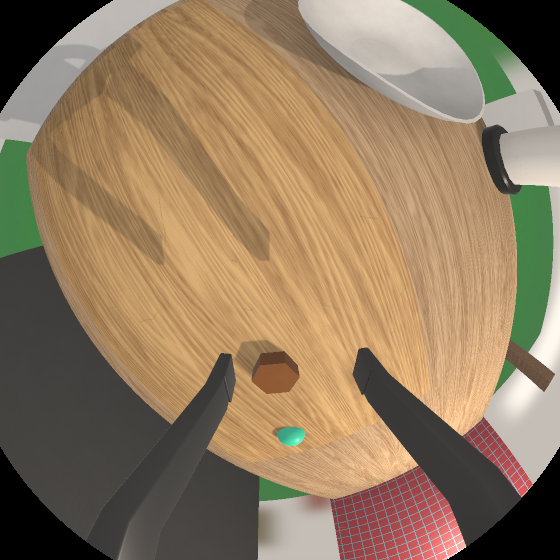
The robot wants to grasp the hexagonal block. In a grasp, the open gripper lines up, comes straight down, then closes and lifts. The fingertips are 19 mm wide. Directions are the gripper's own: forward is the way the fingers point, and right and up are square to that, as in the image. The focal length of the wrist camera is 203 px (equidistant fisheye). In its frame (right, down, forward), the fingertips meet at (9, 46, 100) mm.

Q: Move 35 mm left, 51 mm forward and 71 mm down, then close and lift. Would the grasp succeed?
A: No.

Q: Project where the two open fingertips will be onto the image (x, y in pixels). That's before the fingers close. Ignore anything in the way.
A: (216, 386) and (286, 387)

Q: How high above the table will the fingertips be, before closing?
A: 8 mm

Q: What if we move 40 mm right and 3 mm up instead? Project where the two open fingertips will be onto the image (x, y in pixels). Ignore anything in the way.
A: (309, 362) and (413, 348)

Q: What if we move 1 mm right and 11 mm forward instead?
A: (238, 355) and (350, 350)

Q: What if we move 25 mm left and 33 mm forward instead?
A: (207, 334) and (303, 334)

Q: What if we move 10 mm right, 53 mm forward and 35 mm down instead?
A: (261, 357) and (339, 353)

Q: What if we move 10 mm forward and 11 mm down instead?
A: (238, 369) and (346, 364)

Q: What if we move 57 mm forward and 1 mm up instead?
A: (246, 317) and (330, 315)

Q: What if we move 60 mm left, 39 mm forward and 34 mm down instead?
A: (177, 362) and (255, 367)

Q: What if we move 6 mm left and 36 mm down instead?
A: (232, 407) and (335, 404)
